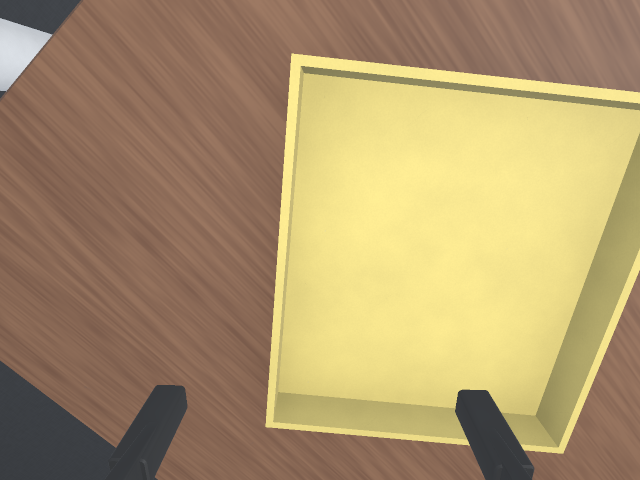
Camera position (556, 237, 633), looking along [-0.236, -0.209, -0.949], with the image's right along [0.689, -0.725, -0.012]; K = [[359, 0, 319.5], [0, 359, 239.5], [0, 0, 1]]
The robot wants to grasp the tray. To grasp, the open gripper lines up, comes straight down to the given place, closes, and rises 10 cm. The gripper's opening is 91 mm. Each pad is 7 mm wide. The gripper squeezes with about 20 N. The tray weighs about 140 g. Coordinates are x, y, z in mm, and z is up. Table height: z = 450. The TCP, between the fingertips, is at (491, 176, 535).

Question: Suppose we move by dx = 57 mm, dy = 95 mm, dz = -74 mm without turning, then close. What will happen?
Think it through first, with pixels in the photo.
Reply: Open fingertips: (152, 78) and (358, 80)
Their height above the table: 11 mm
Way in: a finger hits the tray at (386, 66).
Answer: A finger hits the tray on the way in.
